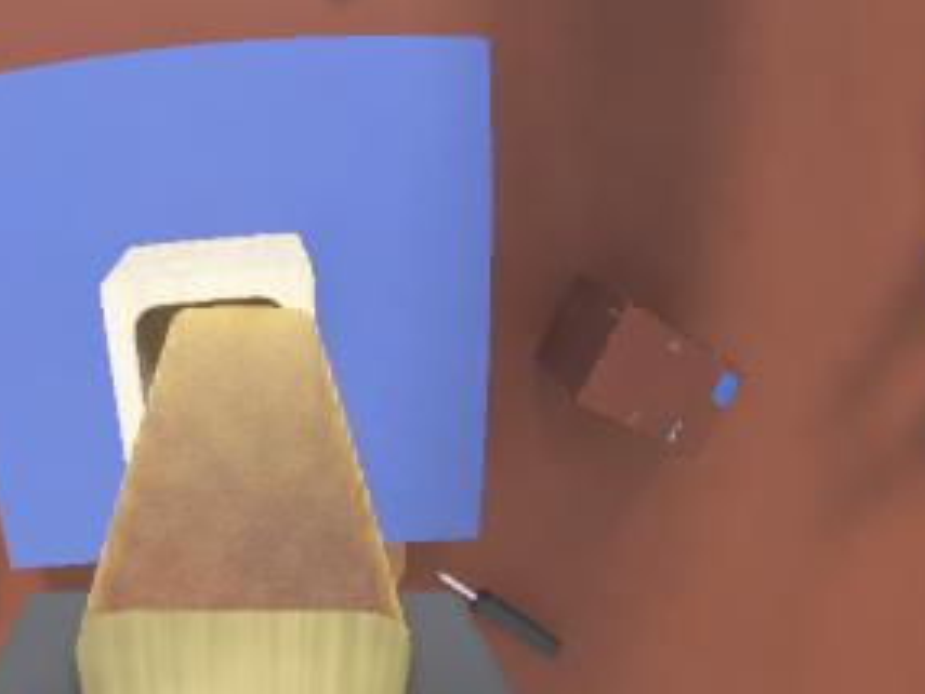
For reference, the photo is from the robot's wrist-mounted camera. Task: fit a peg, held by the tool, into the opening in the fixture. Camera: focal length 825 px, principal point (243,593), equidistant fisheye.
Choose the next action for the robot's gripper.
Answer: Twist the peg 4° anticlockwise, as seen from its back end. Shift the peg 0.0055 m to the left. Then guide it straight in.
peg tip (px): (243,376)
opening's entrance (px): (214,374)
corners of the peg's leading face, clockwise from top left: (169,307), (317,307), (312,441), (174,441)
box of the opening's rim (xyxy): [130, 296, 294, 448]
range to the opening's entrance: 16.0 cm
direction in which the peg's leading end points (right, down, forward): [0.00, -0.55, 0.83]
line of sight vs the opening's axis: 18°
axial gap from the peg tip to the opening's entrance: 0.0019 m
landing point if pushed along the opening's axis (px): (243,372)
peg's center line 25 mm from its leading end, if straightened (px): (243,424)
